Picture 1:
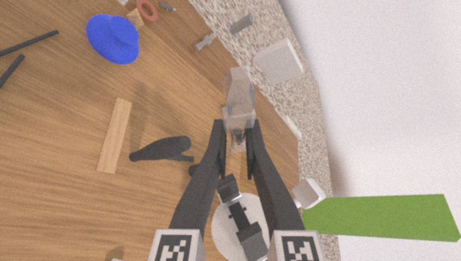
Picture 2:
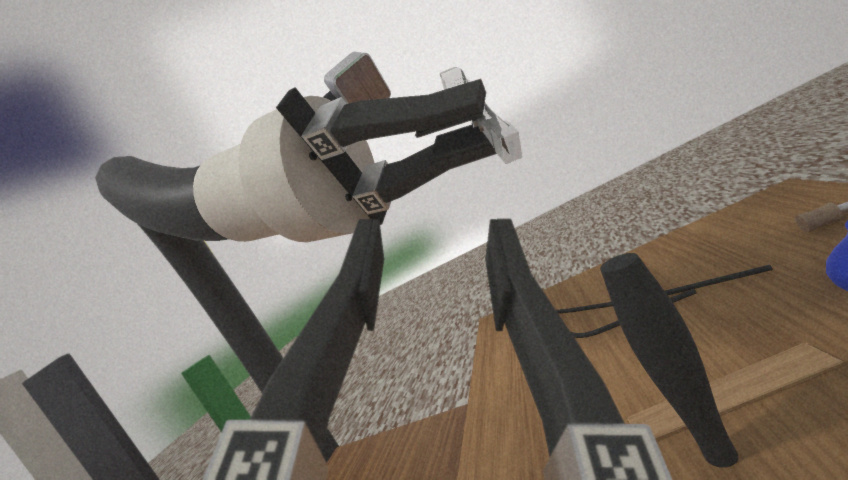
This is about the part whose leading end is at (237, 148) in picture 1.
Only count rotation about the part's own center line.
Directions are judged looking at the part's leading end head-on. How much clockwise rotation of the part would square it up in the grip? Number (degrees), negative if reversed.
-10
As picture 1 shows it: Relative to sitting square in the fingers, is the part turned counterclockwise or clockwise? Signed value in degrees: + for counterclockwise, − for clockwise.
+10
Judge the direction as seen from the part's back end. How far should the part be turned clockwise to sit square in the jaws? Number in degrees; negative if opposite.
+10
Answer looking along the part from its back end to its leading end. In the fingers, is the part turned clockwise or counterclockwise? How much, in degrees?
counterclockwise, 10°
